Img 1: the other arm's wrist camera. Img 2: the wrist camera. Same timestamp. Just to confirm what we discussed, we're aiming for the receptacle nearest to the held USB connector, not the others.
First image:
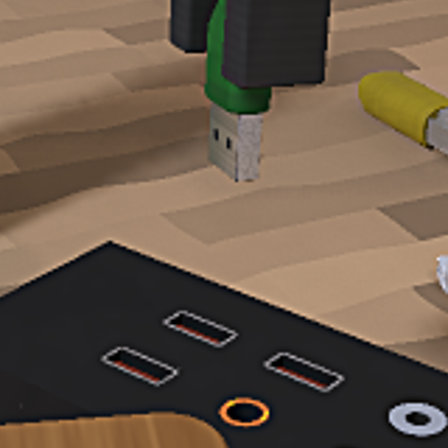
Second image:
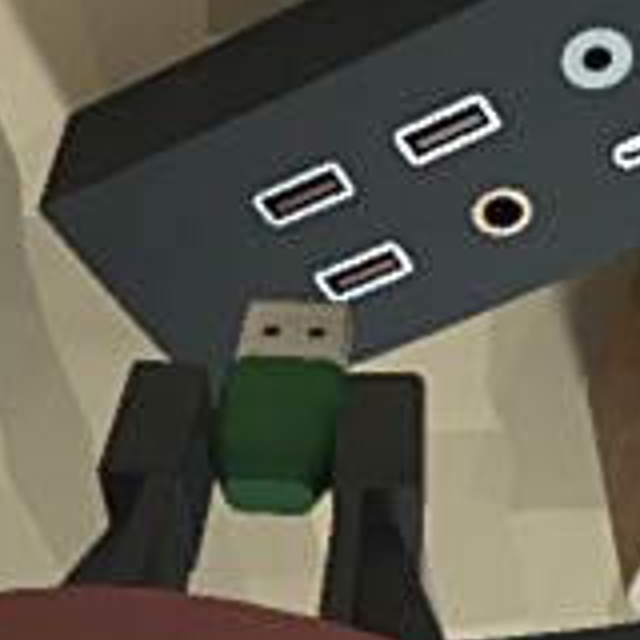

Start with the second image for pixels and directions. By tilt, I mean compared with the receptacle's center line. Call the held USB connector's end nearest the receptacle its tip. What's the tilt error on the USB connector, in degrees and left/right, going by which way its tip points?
4° right
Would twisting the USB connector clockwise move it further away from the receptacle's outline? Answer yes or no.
Yes
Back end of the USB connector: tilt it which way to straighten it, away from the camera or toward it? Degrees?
Away from the camera, 4°
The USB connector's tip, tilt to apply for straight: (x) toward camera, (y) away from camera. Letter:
x
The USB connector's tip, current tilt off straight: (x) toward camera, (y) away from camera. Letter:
y
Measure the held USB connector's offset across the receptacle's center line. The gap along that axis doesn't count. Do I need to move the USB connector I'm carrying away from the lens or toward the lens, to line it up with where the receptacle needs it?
I need to move it away from the lens.
